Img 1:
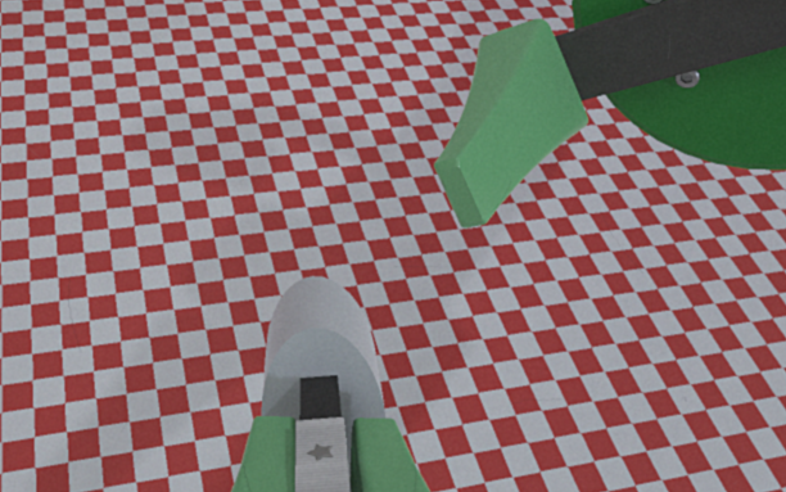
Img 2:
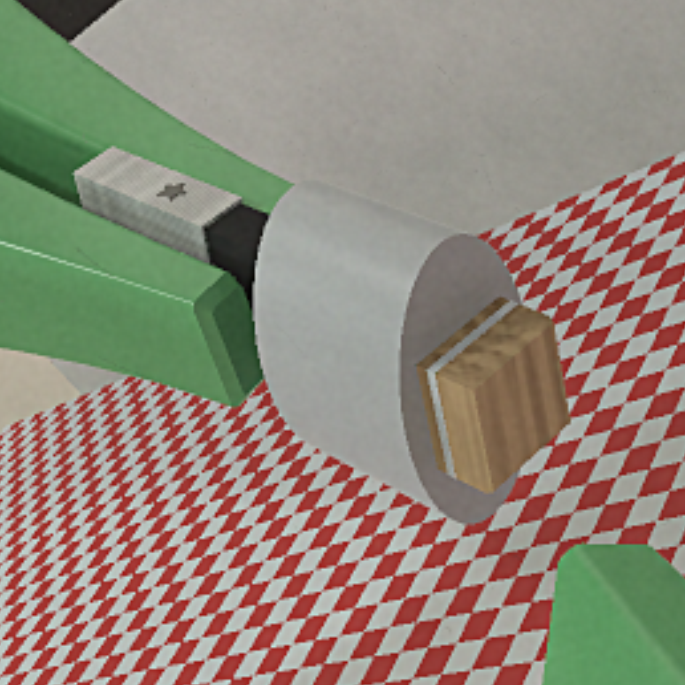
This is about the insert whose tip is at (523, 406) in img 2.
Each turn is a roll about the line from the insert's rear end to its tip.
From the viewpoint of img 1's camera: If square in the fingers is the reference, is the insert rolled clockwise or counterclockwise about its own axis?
counterclockwise
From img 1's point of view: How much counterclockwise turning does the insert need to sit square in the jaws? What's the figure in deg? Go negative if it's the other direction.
-7.1
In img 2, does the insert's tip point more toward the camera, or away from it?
toward
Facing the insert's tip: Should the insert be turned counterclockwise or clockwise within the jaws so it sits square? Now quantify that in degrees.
7.1° counterclockwise
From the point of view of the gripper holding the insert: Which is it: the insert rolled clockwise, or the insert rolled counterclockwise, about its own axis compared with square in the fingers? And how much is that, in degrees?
7.1° counterclockwise
